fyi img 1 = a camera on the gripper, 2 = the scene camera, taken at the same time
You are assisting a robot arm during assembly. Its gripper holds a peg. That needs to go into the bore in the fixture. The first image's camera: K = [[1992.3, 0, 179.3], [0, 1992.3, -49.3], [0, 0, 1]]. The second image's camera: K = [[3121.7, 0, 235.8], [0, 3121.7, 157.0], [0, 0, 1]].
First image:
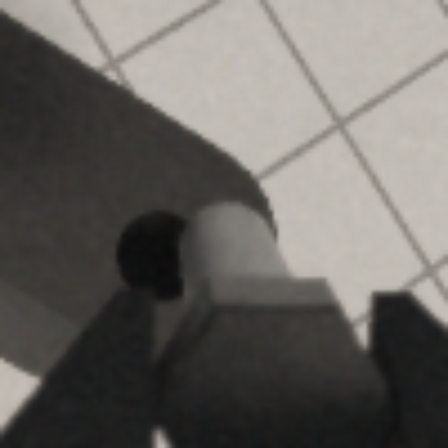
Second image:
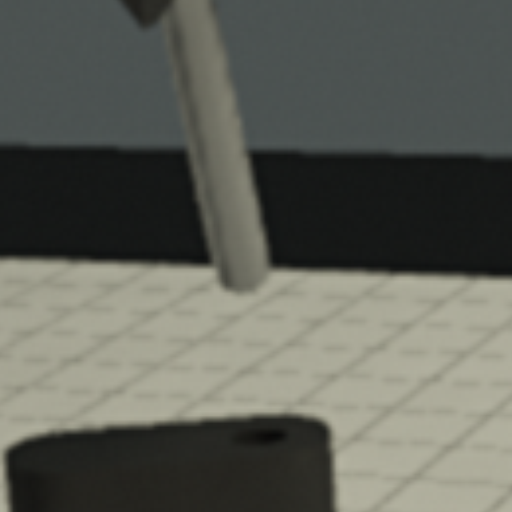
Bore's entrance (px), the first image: [160, 256]
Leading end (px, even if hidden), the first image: [226, 248]
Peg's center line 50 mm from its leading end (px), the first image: [252, 336]
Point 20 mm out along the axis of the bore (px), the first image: [214, 237]
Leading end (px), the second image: [245, 283]
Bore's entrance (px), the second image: [259, 436]
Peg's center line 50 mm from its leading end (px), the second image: [195, 47]
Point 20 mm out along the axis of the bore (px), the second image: [251, 331]
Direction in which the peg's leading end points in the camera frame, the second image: [0.17, 0.83, 0.53]
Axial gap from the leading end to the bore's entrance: 30 mm
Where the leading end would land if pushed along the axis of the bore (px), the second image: [256, 441]
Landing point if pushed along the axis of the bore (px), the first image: [144, 275]
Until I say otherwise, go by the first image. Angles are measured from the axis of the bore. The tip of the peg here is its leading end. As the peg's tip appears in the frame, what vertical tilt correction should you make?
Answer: Tip tilted down
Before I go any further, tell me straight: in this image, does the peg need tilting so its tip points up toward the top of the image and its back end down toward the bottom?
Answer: No
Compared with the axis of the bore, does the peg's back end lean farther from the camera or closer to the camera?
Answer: Closer
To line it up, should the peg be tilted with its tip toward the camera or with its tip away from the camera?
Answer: Tilt it 20.1° with its tip toward the camera.
